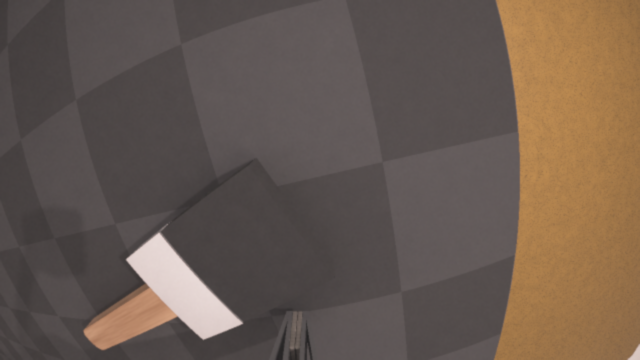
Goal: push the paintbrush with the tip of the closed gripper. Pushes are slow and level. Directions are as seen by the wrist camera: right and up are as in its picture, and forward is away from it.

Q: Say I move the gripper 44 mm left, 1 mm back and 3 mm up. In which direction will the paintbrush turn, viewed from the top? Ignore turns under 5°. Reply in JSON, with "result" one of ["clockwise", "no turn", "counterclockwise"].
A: {"result": "no turn"}
